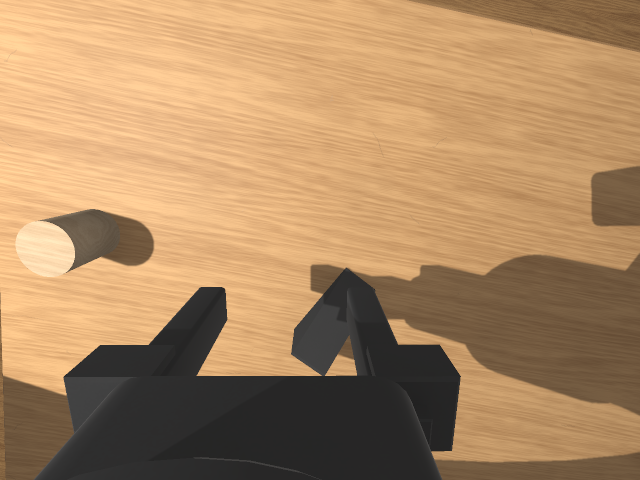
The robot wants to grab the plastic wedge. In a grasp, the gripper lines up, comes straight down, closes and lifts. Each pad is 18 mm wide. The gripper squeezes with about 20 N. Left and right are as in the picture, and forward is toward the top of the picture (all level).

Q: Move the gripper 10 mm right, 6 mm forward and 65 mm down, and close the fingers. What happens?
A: The fingers miss it, and close on air.

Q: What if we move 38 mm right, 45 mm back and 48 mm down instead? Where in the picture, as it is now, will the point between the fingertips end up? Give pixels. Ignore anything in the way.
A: [353, 338]

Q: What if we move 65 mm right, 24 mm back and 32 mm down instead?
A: [401, 318]

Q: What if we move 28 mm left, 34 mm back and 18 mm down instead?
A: [240, 348]
